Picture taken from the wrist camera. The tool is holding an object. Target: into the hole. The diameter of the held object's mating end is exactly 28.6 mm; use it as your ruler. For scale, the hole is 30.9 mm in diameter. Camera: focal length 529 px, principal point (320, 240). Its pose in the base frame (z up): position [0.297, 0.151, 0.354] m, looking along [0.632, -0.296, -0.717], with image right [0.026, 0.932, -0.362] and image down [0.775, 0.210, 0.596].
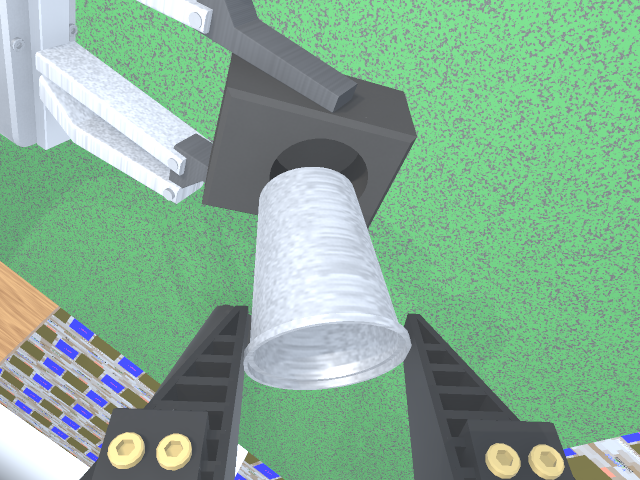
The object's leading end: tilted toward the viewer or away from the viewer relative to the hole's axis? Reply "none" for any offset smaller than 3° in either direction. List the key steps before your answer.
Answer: Leading end at (307, 199)
50 mm back along its center line: (327, 357)
If it were straight, that would be at (312, 341)
The difference has a component of 19.2 px away from the viewer
At about 2.32 px/mm, that's 19.2 / 2.32 = 8.3 mm
Its tail end leans asin(8.3 / 50) = 10° that way, so its leading end points toward the viewer
Answer: Toward

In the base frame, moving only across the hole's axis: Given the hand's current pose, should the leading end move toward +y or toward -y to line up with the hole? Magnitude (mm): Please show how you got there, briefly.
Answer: Move to the right ≈ 3.8 mm, along [-0.01, 0.92, -0.40]
Move away from the viewer ≈ 0.6 mm, along [0.99, -0.04, -0.10]
y: 3.8 × 0.92 + 0.6 × -0.04 = 3.5 mm
Answer: 3.5 mm +y

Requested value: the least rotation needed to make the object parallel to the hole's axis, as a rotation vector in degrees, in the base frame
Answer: [4, -9, 3]

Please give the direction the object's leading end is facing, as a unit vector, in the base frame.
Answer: [-0.27, -0.45, -0.85]

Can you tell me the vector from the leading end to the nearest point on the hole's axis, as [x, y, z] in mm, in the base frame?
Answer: [0.6, 3.5, -1.6]

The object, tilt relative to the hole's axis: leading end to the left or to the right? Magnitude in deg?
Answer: 4° left

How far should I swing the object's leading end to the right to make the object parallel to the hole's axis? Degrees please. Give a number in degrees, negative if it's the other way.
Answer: 4
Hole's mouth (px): (318, 179)
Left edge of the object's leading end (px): (259, 204)
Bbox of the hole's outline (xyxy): [269, 138, 368, 215]
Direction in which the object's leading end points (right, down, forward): [-0.11, -0.81, 0.57]
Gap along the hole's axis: 10.0 mm
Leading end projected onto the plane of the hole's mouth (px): (306, 178)
